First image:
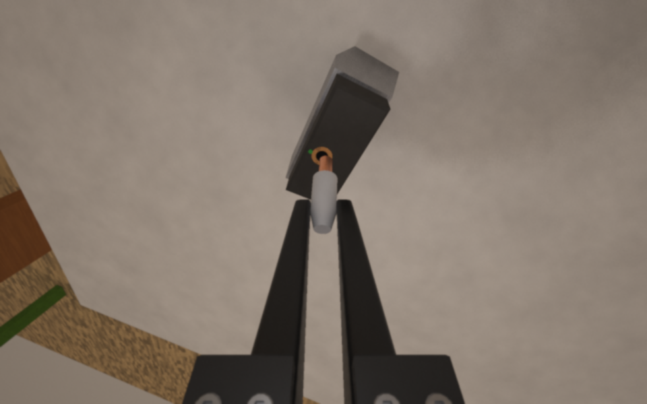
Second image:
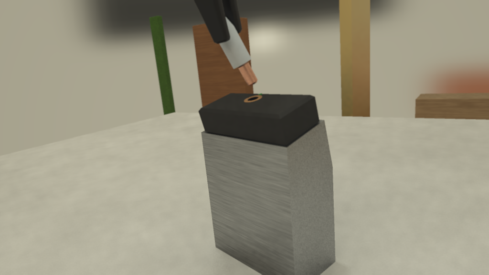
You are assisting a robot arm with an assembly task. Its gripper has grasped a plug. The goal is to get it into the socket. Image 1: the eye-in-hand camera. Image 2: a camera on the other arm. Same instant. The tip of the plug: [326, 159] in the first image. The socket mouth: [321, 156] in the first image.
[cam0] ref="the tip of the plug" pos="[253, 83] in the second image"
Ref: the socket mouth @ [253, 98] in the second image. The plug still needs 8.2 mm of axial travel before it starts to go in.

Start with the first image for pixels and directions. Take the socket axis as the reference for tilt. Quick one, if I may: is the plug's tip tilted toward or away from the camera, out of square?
Toward

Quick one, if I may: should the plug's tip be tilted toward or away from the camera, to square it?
Away

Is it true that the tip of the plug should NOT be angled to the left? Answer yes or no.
yes

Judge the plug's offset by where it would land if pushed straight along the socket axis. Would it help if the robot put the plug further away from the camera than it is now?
Yes

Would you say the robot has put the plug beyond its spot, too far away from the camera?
No

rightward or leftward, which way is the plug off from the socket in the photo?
rightward

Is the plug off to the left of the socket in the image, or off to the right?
It's off to the right.

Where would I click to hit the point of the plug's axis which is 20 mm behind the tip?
[324, 196]

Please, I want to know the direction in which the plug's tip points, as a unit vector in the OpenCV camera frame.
[0.05, -0.81, 0.58]

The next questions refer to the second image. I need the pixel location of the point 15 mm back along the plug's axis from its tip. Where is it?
[238, 56]

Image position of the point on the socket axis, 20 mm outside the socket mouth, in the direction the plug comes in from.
[242, 60]

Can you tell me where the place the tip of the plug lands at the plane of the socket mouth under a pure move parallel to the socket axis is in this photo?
[257, 99]

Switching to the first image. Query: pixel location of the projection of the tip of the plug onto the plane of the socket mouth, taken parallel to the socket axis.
[327, 149]
